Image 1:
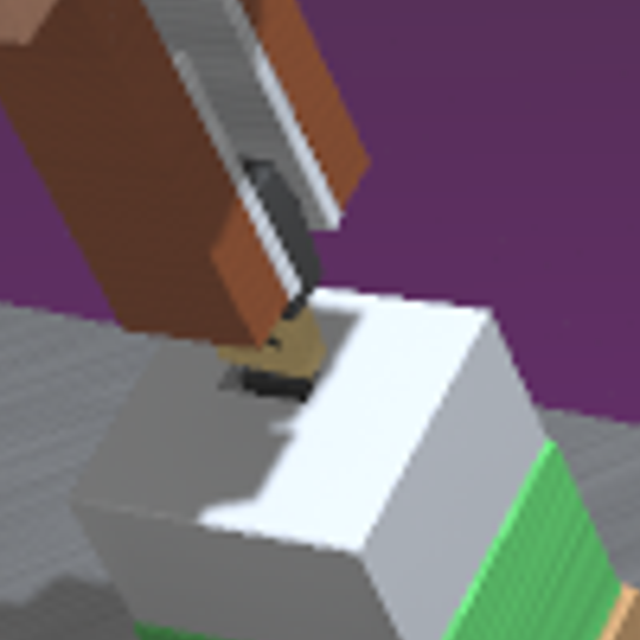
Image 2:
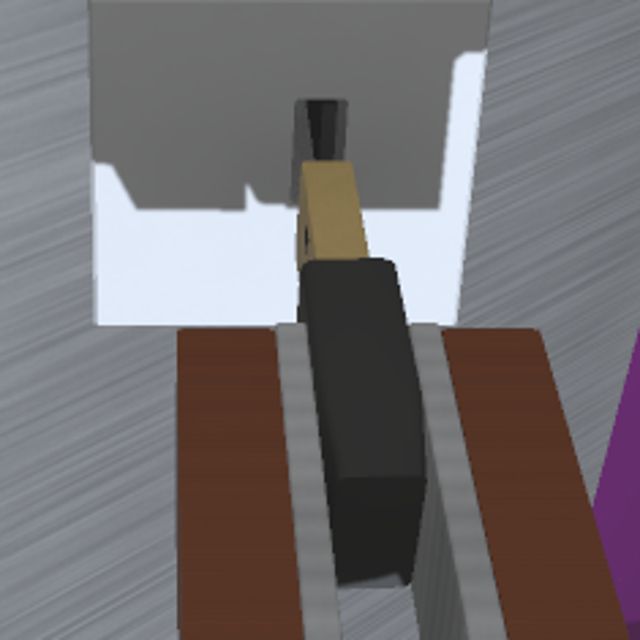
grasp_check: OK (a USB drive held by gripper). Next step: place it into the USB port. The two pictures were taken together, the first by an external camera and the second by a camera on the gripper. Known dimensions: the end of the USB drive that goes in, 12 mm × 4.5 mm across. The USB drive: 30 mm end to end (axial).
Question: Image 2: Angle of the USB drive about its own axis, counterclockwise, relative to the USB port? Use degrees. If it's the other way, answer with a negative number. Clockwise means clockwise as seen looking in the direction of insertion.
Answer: 0
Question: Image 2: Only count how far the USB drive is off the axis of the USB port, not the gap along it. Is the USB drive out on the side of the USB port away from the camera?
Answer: Yes
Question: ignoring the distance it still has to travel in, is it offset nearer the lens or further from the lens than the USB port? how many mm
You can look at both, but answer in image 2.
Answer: further from the lens, 2.3 mm
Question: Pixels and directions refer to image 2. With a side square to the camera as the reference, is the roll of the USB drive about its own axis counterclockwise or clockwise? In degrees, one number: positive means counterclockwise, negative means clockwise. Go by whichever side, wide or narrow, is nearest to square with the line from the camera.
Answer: -10
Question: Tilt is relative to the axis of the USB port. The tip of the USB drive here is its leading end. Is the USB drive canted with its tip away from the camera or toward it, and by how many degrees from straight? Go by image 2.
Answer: Tip toward the camera, 6°
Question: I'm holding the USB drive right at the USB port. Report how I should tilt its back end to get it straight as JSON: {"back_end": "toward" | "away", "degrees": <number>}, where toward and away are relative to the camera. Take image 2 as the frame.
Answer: {"back_end": "toward", "degrees": 6}
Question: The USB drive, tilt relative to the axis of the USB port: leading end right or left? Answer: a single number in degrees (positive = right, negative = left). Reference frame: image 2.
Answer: -1
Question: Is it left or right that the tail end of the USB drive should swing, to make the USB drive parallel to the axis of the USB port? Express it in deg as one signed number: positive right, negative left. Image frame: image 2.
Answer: -1
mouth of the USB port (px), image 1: (269, 380)
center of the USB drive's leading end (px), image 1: (273, 356)
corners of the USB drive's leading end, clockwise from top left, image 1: (236, 332), (328, 352), (310, 381), (218, 361)
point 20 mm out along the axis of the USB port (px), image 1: (208, 261)
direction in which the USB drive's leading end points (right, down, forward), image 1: [0.26, 0.71, 0.66]
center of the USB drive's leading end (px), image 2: (322, 206)
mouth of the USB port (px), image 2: (318, 152)
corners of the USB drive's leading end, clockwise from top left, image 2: (300, 159), (352, 158), (343, 250), (294, 252)
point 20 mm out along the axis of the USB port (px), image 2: (344, 326)
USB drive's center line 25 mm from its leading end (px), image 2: (365, 471)
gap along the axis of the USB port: 4.4 mm
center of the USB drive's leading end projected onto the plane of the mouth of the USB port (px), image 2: (317, 171)
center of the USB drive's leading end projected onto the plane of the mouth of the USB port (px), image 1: (286, 382)
